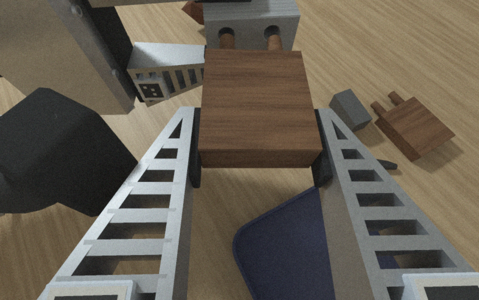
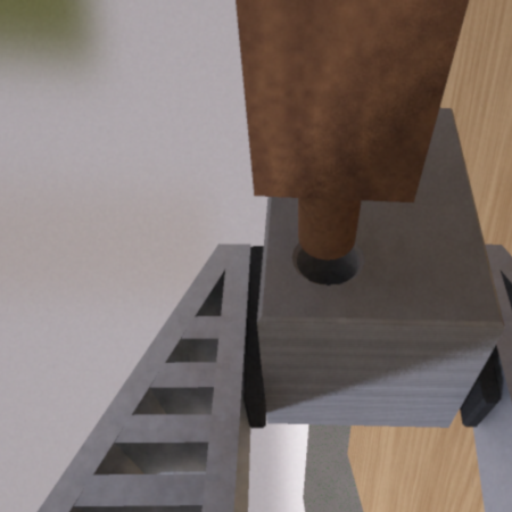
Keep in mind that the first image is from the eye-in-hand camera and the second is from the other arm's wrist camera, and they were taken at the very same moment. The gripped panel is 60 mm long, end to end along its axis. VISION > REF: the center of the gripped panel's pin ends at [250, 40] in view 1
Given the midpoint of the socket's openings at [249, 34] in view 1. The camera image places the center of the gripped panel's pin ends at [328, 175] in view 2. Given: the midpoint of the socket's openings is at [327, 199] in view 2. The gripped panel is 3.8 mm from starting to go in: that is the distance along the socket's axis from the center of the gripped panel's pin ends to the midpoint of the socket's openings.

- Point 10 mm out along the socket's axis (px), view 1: [252, 49]
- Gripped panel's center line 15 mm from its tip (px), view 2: [336, 62]
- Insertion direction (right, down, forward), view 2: [-0.02, 0.56, 0.83]
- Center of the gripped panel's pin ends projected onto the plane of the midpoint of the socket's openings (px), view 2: [326, 198]
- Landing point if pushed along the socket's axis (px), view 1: [249, 34]
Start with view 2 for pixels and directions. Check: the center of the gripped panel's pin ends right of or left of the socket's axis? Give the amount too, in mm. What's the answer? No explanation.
0 mm
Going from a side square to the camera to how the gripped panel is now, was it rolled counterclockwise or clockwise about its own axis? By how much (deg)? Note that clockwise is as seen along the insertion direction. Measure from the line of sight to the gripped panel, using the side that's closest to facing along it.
2° counterclockwise
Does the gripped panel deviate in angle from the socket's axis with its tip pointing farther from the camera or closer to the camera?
Farther
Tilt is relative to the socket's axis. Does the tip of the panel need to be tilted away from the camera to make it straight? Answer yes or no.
no
